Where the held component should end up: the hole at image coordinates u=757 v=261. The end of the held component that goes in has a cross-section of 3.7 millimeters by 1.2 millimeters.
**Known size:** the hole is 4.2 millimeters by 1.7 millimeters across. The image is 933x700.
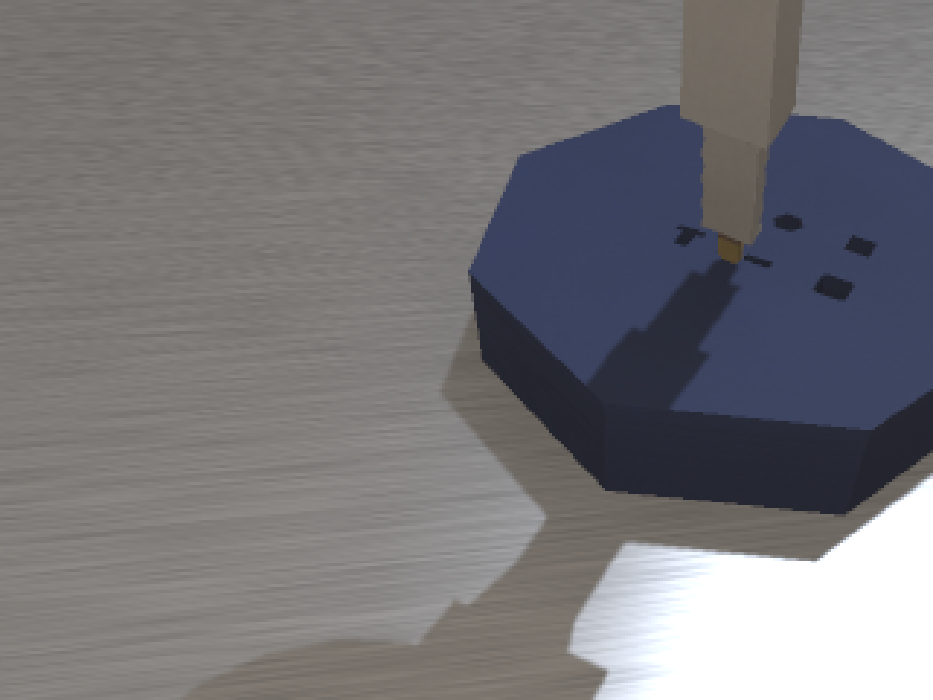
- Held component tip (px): (729, 259)
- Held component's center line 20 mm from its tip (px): (735, 160)
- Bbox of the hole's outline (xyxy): [742, 253, 773, 269]
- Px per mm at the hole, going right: 7.1
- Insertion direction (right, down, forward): [-0.04, 0.70, 0.71]
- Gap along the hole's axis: 0.3 mm
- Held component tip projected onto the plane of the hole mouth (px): (729, 261)
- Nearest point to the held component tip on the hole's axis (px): (758, 259)
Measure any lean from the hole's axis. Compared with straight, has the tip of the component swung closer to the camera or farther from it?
farther
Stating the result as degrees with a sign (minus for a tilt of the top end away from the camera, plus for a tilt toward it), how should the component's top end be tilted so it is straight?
-17.8°
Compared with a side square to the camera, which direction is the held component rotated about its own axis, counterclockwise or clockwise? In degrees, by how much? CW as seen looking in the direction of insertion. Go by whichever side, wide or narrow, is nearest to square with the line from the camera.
Unclear from this view: somewhere between 38.0° clockwise and 6.0° counterclockwise. A closer look or another angle would help.
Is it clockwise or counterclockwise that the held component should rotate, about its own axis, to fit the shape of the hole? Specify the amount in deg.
Can't tell exactly from this view: probably between 7.0° clockwise and 37.0° counterclockwise. I'd look again from closer, or from another side.
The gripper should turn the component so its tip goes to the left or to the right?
So the tip goes to the left.
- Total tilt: 17.9°
